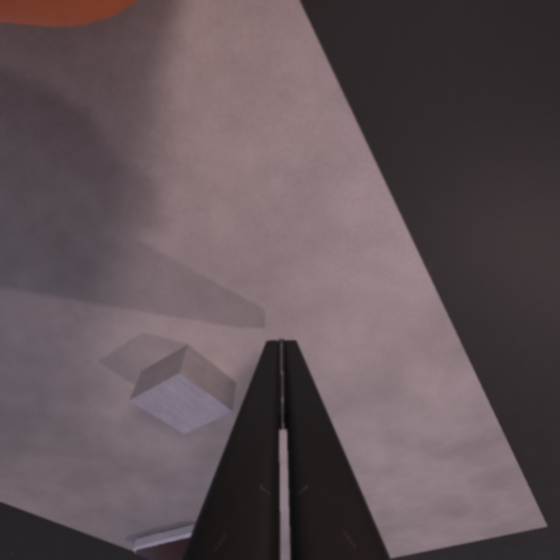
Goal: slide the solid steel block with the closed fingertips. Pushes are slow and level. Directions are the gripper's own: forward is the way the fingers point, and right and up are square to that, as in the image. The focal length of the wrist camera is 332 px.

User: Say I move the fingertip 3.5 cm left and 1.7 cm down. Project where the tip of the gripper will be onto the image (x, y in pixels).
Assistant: (193, 378)

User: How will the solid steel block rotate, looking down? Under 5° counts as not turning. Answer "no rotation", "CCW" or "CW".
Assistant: CCW
